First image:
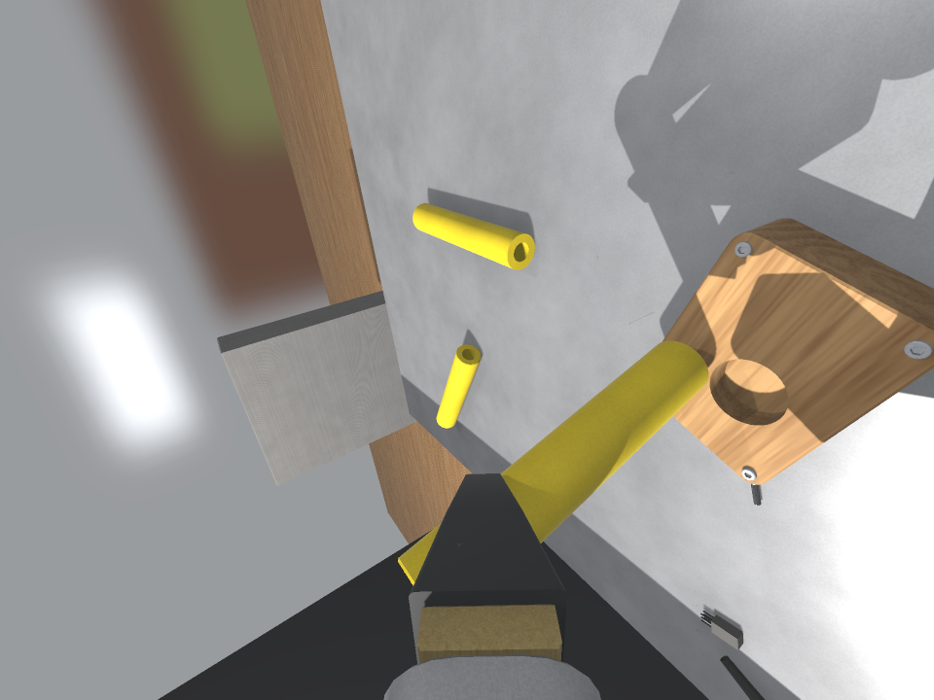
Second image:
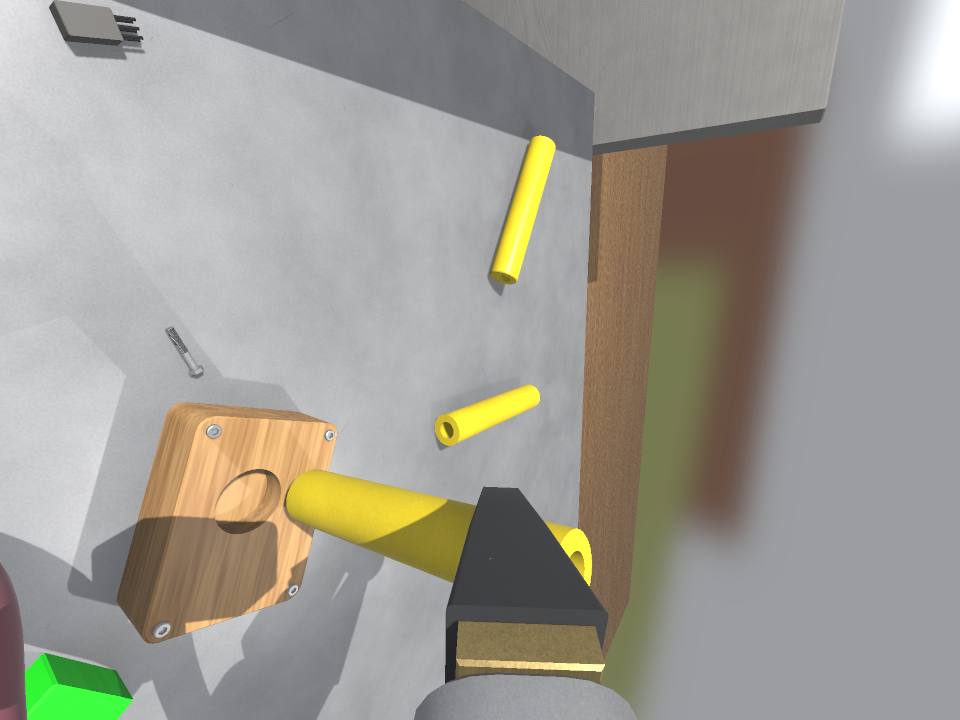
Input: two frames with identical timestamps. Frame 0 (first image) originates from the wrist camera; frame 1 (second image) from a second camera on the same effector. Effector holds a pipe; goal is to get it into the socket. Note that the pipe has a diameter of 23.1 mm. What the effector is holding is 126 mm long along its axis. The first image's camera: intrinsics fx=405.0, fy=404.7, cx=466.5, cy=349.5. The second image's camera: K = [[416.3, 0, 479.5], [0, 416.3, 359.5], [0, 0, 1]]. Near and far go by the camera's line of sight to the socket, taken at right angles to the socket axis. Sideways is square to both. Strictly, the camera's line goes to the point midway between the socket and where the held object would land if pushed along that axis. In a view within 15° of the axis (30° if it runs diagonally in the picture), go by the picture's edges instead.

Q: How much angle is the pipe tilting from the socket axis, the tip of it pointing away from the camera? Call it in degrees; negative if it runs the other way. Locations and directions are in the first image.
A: -8
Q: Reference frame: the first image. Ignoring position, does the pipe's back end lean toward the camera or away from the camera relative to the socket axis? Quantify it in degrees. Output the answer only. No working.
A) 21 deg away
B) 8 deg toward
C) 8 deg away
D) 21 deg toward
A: C
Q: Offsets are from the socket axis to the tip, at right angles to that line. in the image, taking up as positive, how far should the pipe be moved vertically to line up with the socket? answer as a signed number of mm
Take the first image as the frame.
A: -21.4 mm
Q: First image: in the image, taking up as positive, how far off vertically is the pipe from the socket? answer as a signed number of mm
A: +21.4 mm
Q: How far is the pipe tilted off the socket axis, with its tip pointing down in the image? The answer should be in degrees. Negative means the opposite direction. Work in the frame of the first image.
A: -7
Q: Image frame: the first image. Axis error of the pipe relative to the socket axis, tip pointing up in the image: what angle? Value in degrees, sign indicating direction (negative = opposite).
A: 7
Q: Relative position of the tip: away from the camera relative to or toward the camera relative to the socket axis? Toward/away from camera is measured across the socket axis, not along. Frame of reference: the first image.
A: Away
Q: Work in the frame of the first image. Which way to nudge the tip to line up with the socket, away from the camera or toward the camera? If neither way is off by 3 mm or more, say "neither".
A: Toward
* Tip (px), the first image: x=679, y=365
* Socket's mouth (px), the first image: x=746, y=392
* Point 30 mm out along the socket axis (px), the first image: x=701, y=425
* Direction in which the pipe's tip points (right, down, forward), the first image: [0.78, -0.49, 0.39]
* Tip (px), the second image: x=312, y=496
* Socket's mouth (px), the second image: x=249, y=501
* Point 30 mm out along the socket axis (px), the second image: x=291, y=527
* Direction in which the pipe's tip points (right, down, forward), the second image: [-0.79, 0.04, 0.62]
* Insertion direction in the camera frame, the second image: [-0.82, -0.14, 0.56]
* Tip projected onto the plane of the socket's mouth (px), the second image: x=300, y=489
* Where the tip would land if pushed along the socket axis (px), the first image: x=691, y=358
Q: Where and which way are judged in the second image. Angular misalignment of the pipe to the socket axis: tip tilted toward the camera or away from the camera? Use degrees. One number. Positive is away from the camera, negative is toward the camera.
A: 9
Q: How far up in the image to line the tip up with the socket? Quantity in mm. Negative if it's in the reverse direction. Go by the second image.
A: -13.5
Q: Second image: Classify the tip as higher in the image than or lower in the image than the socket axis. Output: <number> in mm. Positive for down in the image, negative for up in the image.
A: -13.5
